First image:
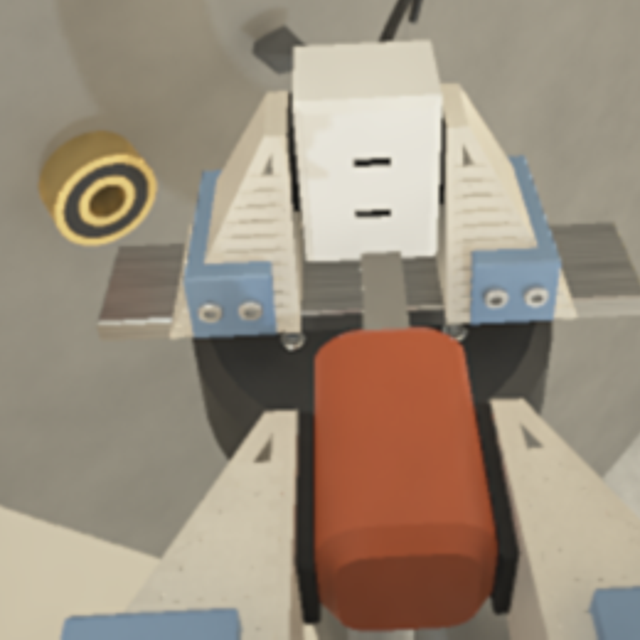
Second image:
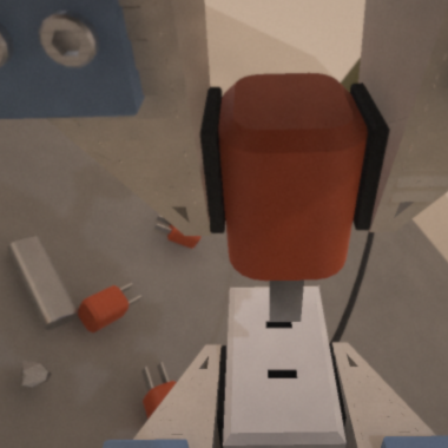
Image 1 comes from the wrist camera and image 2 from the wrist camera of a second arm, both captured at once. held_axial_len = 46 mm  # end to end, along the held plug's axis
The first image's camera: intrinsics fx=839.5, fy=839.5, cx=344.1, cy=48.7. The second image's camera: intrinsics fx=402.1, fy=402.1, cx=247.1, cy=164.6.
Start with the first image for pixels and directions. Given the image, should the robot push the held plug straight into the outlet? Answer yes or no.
Yes. It's lined up and straight, so slide it straight in.
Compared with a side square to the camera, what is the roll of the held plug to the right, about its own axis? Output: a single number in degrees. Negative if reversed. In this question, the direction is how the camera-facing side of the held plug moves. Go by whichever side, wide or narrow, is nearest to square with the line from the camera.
3
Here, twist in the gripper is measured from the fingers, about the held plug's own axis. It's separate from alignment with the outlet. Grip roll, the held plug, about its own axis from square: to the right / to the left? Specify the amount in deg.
0°
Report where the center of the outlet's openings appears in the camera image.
(372, 188)
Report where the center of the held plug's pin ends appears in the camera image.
(380, 280)
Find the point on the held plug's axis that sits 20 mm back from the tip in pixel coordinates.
(390, 392)
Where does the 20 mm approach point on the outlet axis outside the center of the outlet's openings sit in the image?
(380, 274)
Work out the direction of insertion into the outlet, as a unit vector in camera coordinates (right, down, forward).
[-0.03, -0.56, 0.83]
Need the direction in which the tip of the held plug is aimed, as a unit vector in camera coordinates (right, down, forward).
[-0.03, -0.56, 0.83]
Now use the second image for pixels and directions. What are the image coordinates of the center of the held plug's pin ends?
(282, 293)
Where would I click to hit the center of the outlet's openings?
(280, 348)
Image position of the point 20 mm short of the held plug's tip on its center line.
(284, 225)
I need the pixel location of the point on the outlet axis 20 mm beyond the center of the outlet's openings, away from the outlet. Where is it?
(282, 297)
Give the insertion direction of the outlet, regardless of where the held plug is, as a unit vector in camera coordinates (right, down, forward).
[0.03, 0.81, 0.58]
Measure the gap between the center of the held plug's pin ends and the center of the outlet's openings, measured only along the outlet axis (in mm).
21.4
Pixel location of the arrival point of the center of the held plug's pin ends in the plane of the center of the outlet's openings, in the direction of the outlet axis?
(280, 348)
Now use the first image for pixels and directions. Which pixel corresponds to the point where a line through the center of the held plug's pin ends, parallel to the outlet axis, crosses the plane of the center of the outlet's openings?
(372, 188)
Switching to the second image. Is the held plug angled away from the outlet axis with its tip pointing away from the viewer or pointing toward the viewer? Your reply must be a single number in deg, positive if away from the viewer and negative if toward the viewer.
0
